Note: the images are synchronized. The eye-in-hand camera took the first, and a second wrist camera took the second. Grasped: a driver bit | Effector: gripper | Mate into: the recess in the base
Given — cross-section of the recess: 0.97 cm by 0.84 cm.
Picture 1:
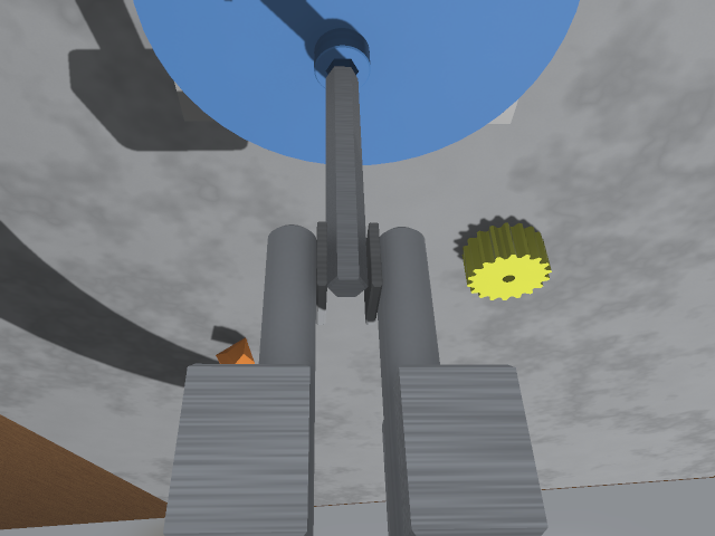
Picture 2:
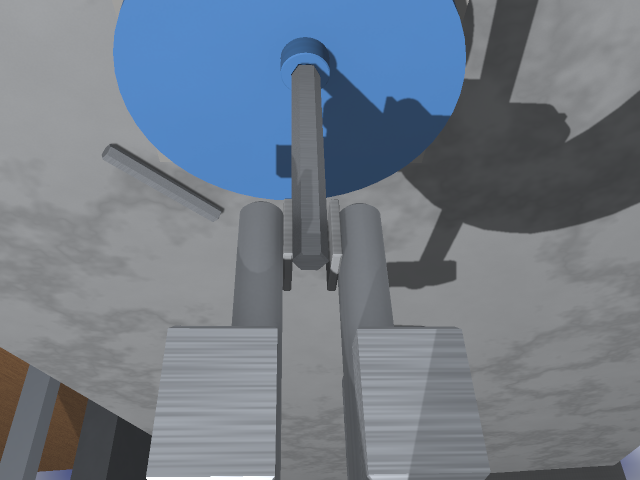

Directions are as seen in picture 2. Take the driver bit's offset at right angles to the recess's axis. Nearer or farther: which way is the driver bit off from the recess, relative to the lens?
Nearer

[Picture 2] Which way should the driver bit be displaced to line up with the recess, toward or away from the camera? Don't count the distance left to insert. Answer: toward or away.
away
